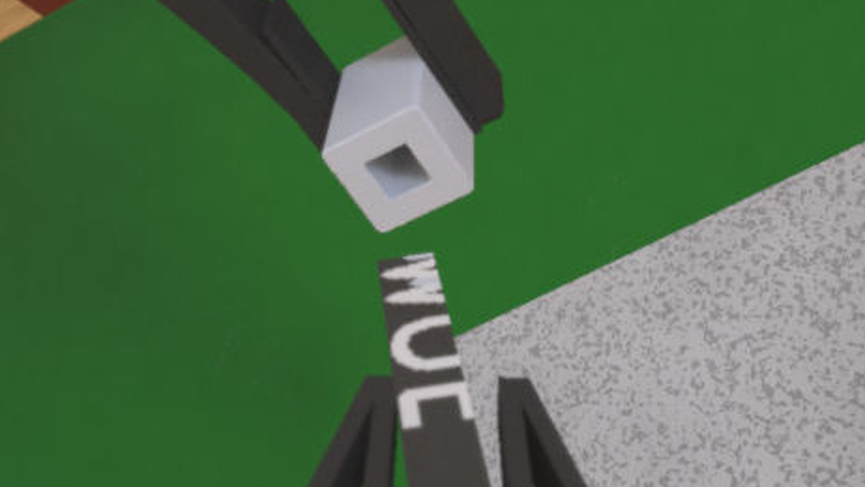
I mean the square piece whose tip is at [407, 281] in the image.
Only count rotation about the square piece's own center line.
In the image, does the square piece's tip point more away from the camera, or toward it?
Away

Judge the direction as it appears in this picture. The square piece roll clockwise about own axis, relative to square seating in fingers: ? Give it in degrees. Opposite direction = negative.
-6

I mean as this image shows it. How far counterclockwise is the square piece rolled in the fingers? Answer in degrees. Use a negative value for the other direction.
6
